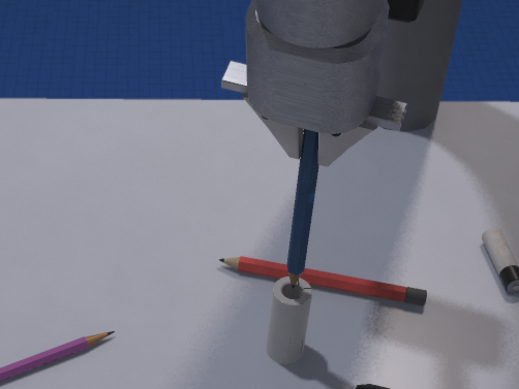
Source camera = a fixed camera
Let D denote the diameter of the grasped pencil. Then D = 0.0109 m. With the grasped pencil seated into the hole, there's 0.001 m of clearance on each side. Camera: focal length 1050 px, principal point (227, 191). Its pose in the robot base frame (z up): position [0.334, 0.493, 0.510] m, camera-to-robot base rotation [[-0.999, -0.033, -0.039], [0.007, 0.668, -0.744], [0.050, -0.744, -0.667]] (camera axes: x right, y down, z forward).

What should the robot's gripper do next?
It's lined up and straight, so guide it straight in.

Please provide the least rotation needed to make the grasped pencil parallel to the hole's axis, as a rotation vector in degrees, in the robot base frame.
[0, 0, 0]

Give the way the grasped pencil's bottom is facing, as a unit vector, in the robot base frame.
[0.00, 0.00, -1.00]
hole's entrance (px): (292, 290)
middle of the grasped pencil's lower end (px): (292, 287)
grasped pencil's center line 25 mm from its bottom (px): (296, 258)
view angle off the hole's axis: 43°
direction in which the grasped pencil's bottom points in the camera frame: [-0.05, 0.74, 0.67]

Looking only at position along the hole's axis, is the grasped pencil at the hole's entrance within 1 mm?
no
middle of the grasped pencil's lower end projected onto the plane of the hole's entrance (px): (292, 291)
